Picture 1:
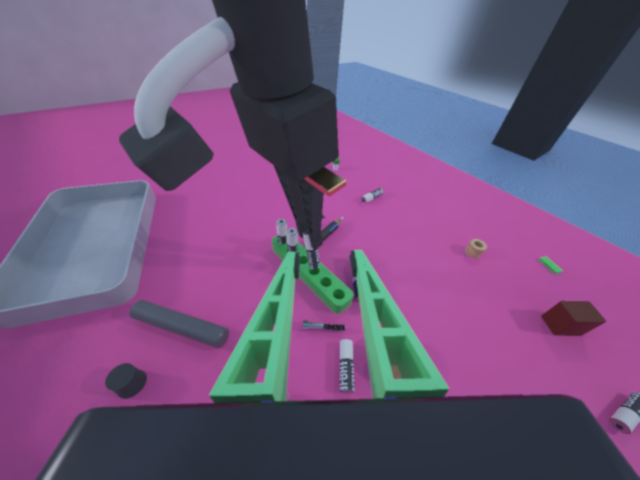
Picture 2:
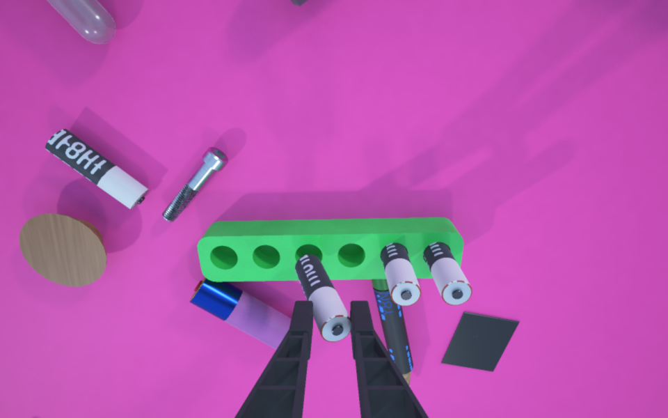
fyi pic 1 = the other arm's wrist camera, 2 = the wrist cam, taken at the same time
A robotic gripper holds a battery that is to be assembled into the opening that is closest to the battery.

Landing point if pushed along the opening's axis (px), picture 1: [314, 270]
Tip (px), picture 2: [307, 265]
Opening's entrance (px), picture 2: [308, 256]
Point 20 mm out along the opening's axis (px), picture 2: [306, 276]
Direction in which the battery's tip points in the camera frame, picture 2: [-0.30, -0.40, 0.87]
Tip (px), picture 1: [314, 266]
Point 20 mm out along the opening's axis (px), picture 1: [314, 260]
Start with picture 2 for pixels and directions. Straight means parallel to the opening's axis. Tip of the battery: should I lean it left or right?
Right.
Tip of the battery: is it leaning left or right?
Left.
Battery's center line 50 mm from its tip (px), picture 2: [337, 329]
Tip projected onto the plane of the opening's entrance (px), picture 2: [308, 257]
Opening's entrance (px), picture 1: [314, 270]
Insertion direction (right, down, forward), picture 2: [0.00, -0.40, 0.92]
